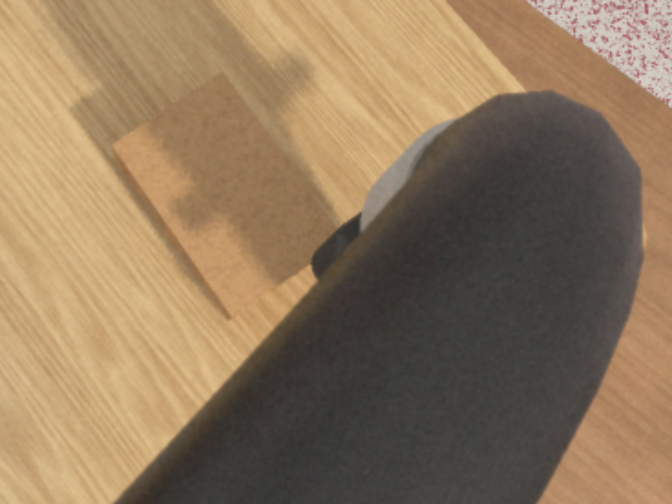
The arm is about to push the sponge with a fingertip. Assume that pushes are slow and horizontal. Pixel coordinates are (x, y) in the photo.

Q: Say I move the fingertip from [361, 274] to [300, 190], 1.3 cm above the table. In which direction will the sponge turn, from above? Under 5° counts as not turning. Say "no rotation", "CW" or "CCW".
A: CCW
